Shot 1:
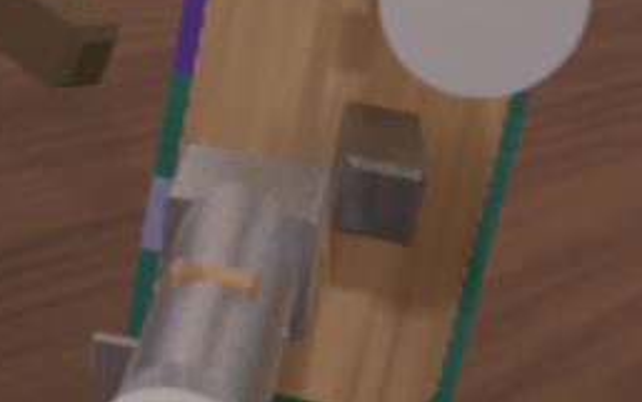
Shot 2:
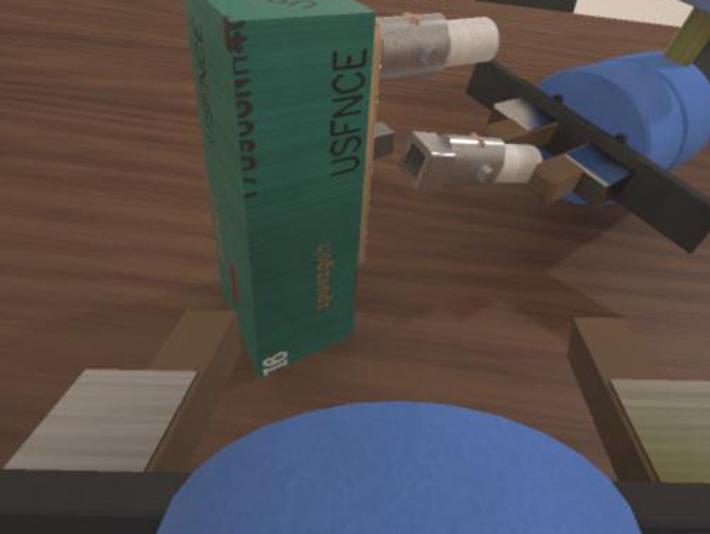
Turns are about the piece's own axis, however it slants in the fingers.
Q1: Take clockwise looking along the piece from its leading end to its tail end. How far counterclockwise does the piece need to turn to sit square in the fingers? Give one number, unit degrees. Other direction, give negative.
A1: -1
